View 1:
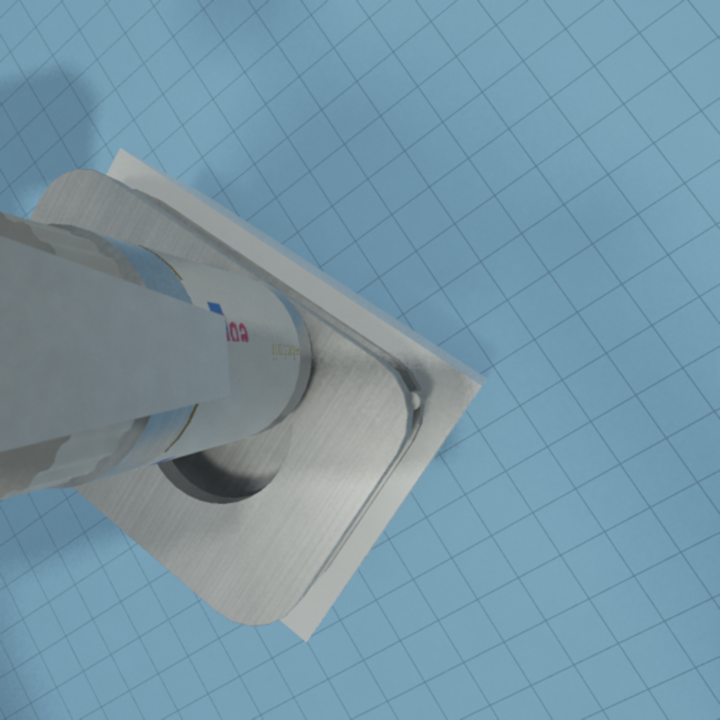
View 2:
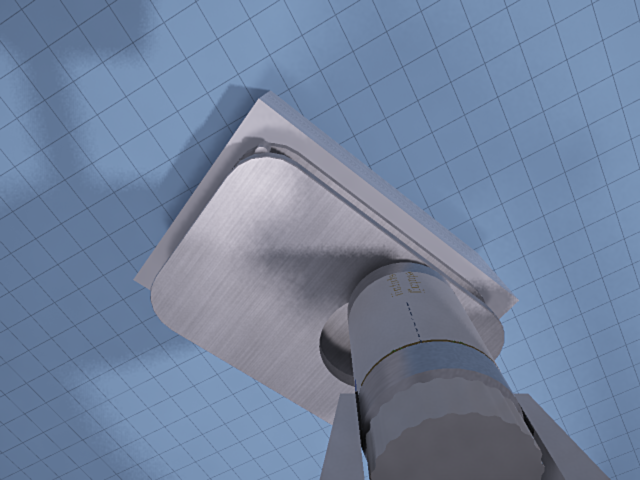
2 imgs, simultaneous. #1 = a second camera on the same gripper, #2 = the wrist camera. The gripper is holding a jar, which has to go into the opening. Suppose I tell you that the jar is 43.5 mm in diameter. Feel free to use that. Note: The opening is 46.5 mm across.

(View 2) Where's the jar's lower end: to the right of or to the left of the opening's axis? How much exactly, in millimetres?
right, 14.5 mm
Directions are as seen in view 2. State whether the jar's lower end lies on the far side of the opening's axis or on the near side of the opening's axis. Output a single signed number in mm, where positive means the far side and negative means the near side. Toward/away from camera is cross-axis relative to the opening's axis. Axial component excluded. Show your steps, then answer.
View 2: leading end at (400, 309), opening at (374, 344)
View 1: leading end at (240, 357), opening at (216, 422)
Let g be the gap along the axis, d the offset away from view 2's camera, and s the offset to the right in view 2
s ≈ 14.5 mm
In view 2 it looks -11.4 mm out along the axis: 0.58 g + 0.81 d - 0.05 s = -11.4
In view 1 it looks -16.2 mm across the axis (down is positive): 0.99 d - 0.15 s = -16.2
Solving: g = 1.4 mm, d = -14.2 mm
So: -14.2
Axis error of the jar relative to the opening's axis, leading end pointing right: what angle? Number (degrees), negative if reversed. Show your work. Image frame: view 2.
Leading end at (400, 309)
50 mm back along its center line: (428, 394)
If it were straight, that would be at (431, 394)
The difference has a component of 3.1 px left
At about 3.35 px/mm, that's 3.1 / 3.35 = 0.9 mm
Its tail end leans asin(0.9 / 50) = 1° that way, so its leading end points right
So: +1
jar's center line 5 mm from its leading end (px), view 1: (231, 357)
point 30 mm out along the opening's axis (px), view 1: (151, 436)
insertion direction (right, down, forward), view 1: [0.26, 0.00, 0.97]
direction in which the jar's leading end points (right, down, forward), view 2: [0.00, -0.37, 0.93]
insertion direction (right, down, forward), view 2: [-0.02, -0.37, 0.93]
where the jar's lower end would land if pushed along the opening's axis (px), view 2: (400, 307)
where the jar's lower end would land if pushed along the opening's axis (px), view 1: (243, 357)
